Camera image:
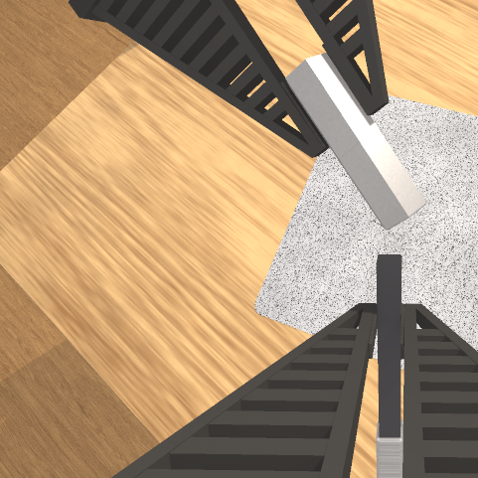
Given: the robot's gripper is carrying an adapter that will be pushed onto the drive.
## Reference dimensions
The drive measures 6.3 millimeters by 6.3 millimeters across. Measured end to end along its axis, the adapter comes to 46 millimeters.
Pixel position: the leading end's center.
[405, 216]
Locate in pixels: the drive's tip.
[389, 259]
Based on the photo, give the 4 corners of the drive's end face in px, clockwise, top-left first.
[377, 254], [401, 254], [401, 264], [376, 264]
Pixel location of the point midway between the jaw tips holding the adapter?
[349, 131]
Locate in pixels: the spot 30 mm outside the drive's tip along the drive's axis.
[388, 141]
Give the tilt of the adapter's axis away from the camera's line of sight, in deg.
83
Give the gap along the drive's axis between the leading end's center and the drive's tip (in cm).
0.87
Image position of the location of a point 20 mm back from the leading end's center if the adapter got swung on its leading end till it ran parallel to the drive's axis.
[405, 142]
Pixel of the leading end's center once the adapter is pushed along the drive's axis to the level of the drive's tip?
[404, 246]
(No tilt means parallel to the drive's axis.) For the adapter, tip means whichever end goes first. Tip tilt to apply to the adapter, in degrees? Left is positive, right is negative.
+33°
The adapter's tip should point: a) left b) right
a
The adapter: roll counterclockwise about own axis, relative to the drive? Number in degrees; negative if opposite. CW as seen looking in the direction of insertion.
-16
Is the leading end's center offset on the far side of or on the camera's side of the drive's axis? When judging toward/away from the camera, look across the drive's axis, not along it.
Far side
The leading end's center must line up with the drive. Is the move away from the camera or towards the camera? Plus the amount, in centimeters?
0.90 cm towards
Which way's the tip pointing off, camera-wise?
Toward the camera.
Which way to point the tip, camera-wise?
Away from the camera.
